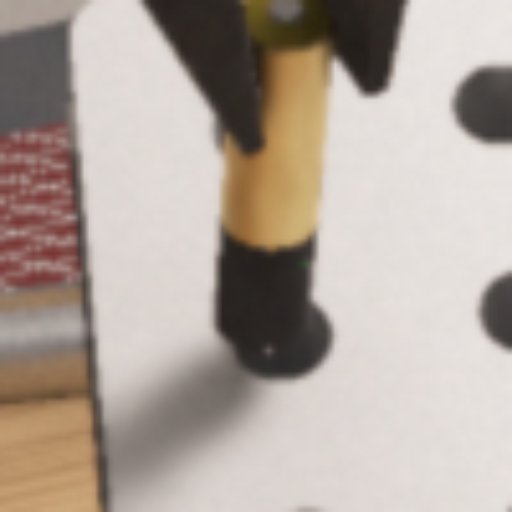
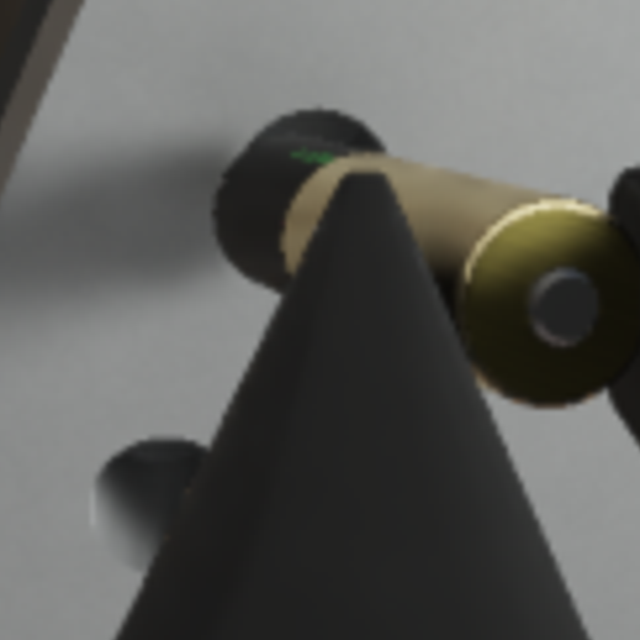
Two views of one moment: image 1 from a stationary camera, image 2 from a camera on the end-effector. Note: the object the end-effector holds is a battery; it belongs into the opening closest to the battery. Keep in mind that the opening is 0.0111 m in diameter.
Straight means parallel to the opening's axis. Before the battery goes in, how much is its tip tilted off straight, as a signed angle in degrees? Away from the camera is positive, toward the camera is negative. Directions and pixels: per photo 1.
-17°

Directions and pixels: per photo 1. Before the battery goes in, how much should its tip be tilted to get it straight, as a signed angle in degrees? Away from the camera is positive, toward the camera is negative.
+17°

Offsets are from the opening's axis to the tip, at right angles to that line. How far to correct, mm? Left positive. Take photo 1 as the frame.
-2 mm

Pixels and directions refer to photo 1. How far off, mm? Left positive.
2 mm

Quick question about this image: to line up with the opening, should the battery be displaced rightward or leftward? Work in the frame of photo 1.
It should be displaced rightward.

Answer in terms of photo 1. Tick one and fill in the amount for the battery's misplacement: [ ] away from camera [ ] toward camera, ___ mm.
Toward camera, 1 mm

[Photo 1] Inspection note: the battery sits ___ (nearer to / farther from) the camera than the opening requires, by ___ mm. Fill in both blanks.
Nearer to, 1 mm

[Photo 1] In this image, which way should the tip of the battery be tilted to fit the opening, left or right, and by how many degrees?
Right, 6 degrees
